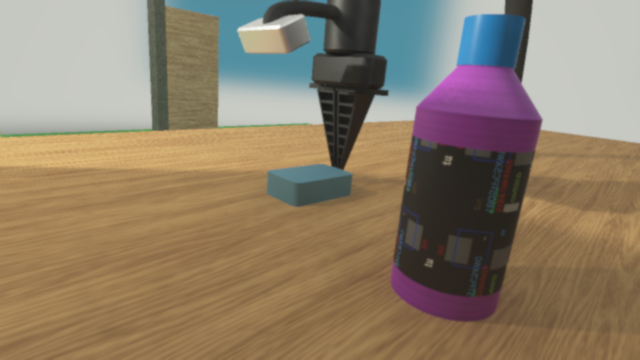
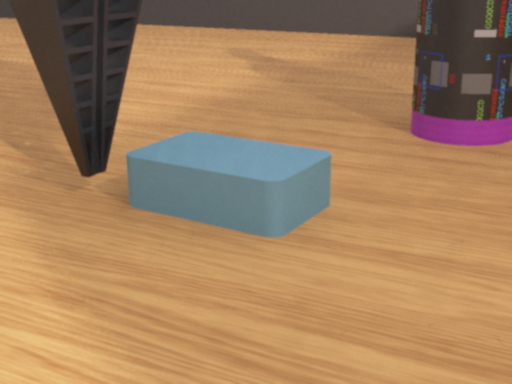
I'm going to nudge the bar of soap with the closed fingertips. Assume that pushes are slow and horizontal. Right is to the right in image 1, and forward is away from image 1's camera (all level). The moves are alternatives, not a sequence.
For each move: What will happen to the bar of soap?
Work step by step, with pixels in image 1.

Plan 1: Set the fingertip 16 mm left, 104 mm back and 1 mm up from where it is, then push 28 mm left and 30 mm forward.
Center of mass: (310, 183)
Path: (324, 198) to (297, 186)
Looking along the push, its line passes 21 mm left of the center of mass.
Pushing on the left turns it clockwise.
Answer: It slides, and turns clockwise by about 30° (seen from above).

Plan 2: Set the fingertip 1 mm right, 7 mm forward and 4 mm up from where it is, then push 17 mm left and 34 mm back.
Center of mass: (310, 183)
Path: (337, 168) to (324, 174)
The line of the push goes through the center of mass.
That leaves almost no lever to turn it.
Answer: It slides along with almost no turn.

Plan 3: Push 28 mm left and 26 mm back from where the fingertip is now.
Center of mass: (310, 183)
Path: (337, 173) to (313, 177)
Looking along the push, its line passes 21 mm right of the center of mass.
Pushing on the right turns it counterclockwise.
Answer: It slides, and turns counterclockwise by about 10° (seen from above).

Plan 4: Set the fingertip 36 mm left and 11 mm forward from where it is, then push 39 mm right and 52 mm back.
Center of mass: (310, 183)
Path: (307, 168) to (341, 182)
Looking along the push, its line passes 36 mm left of the center of mass.
Pushing on the left turns it clockwise.
Answer: It slides, and turns clockwise by about 40° (seen from above).

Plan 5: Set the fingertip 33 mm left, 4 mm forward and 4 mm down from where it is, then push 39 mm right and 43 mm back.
Center of mass: (310, 183)
Path: (310, 173) to (344, 186)
Looking along the push, its line passes 40 mm left of the center of mass.
Pushing on the left turns it clockwise.
Answer: It slides, and turns clockwise by about 35° (seen from above).
